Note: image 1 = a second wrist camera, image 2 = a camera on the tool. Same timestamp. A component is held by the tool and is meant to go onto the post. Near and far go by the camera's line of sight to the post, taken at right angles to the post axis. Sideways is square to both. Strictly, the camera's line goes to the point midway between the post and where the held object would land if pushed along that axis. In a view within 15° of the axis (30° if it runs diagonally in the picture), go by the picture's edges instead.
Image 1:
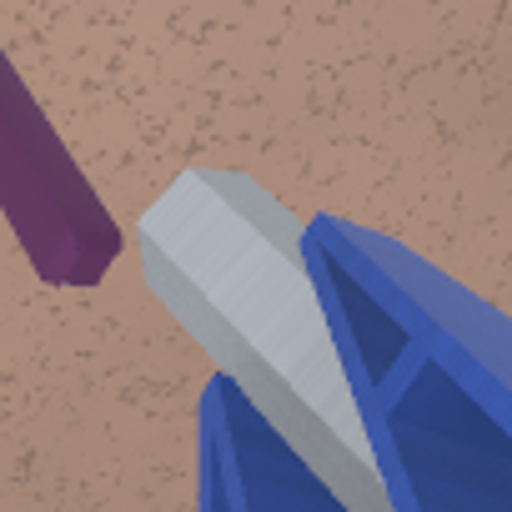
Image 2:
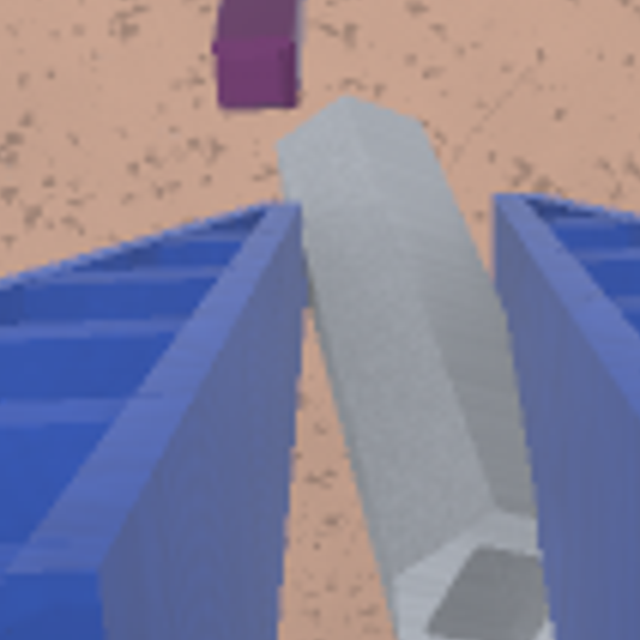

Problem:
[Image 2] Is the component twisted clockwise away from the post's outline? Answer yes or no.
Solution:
Yes
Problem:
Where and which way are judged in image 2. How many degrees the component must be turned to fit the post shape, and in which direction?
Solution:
28° counterclockwise
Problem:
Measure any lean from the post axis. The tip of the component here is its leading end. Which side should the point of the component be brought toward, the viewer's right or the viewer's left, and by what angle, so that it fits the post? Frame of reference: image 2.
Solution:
The viewer's right, 10°
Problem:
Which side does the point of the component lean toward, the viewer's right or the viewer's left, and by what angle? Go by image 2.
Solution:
The viewer's left, 10°
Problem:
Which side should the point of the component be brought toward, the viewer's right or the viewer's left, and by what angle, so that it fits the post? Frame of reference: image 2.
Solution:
The viewer's right, 10°
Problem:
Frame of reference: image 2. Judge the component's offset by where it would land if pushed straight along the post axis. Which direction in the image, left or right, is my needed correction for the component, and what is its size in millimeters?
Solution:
Left, 7.9 mm
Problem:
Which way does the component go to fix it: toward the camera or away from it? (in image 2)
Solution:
Toward the camera, 6.4 mm.
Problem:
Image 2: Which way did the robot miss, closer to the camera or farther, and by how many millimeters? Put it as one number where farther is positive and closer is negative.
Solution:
+6.4 mm
